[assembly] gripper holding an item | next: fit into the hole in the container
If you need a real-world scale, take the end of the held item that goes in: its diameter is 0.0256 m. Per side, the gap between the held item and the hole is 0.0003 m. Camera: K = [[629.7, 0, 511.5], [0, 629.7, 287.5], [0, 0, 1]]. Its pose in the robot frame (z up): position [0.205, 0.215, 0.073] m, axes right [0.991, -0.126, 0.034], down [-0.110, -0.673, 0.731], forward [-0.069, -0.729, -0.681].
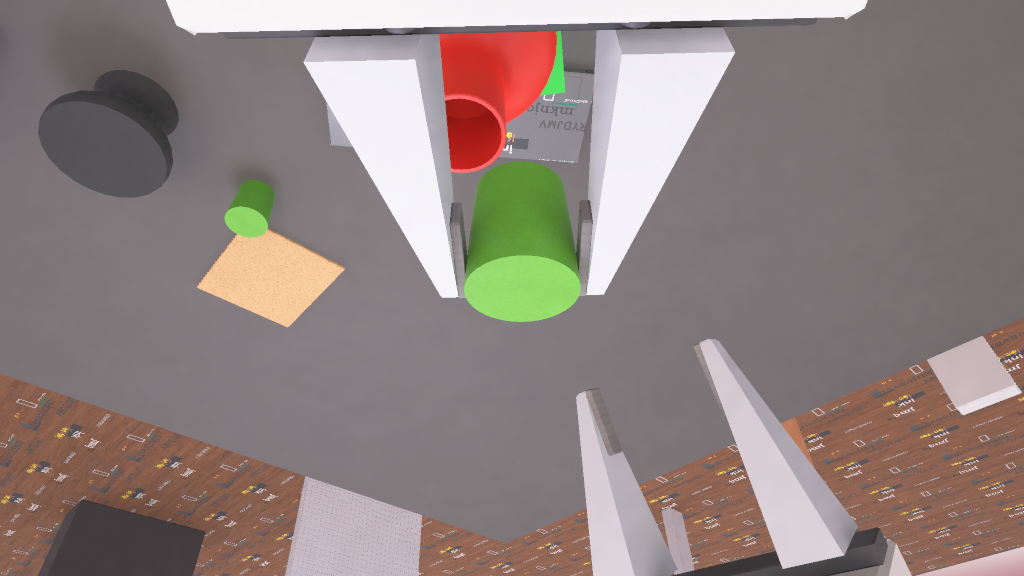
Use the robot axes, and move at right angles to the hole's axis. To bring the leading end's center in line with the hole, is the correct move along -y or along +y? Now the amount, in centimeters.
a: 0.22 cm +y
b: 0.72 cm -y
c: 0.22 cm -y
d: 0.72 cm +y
b
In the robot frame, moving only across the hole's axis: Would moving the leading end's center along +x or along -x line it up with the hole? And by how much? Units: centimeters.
1.81 cm -x
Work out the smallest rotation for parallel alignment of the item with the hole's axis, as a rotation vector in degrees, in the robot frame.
[-8, 2, 0]
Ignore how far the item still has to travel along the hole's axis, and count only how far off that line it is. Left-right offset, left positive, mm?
-16.9 mm
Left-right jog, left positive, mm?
16.9 mm
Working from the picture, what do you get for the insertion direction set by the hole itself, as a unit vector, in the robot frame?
[0.00, 0.00, -1.00]
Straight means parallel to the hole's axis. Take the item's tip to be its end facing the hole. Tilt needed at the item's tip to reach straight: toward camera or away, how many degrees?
Away, 8°
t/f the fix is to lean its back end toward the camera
true
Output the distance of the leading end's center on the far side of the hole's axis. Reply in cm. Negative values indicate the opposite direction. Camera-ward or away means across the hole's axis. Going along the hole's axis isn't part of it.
-0.97
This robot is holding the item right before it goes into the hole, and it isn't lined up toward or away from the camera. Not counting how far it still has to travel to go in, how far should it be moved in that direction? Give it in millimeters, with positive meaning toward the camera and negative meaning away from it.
-9.7 mm
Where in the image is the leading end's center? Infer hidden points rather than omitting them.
[520, 193]
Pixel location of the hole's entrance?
[460, 135]
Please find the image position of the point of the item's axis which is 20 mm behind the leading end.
[521, 254]
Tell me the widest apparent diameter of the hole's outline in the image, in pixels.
83
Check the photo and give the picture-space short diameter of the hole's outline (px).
70
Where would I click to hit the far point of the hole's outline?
[462, 169]
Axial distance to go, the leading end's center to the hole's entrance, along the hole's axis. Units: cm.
4.16 cm
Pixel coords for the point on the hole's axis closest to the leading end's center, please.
[457, 222]
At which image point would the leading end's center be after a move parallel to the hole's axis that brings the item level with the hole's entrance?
[514, 108]
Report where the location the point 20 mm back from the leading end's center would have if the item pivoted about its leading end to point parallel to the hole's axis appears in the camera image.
[523, 246]
